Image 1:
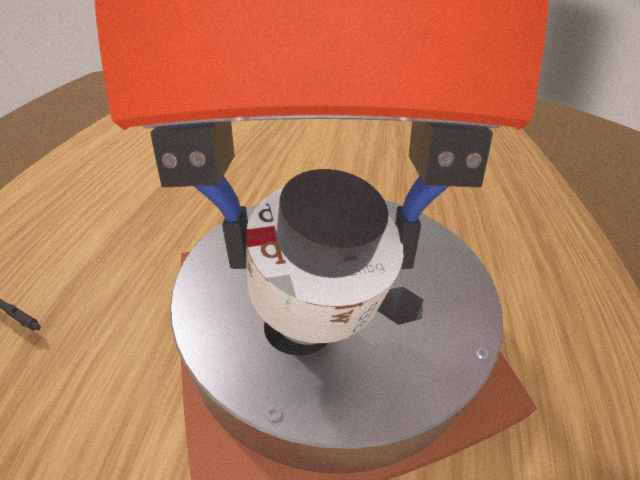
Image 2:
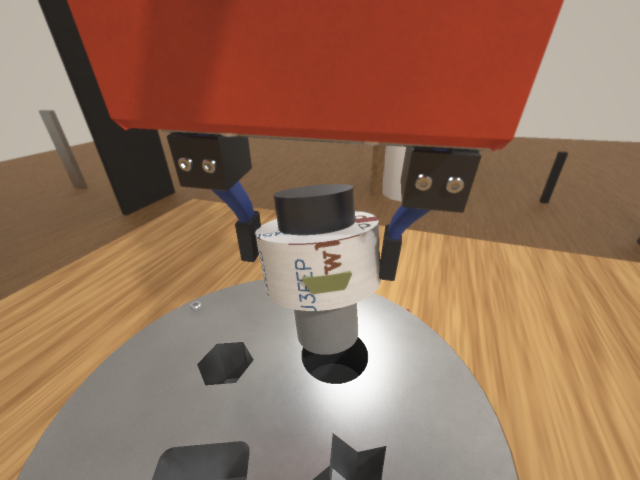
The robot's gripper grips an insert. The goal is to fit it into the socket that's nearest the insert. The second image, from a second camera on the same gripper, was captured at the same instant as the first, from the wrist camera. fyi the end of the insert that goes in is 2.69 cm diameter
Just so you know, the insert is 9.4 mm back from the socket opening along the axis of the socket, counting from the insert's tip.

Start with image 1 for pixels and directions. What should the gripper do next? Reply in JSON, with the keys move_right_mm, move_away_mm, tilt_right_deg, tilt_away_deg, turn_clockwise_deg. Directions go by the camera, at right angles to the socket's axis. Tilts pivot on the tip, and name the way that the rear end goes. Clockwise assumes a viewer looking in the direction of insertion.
{"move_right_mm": -3.1, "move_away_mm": 1.7, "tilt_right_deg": -6, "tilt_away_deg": 12, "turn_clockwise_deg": 0}
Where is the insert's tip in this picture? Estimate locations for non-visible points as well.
[306, 315]
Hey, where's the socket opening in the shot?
[298, 326]
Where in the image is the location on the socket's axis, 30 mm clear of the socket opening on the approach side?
[298, 277]
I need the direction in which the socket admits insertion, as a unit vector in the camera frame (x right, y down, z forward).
[-0.04, 0.78, 0.62]
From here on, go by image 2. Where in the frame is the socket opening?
[334, 353]
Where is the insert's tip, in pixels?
[328, 335]
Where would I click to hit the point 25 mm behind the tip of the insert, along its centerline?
[323, 284]
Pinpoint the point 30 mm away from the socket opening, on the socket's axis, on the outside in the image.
[335, 303]
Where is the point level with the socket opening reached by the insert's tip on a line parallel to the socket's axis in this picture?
[328, 349]
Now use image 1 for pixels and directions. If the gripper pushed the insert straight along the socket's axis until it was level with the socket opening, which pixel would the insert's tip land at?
[306, 329]
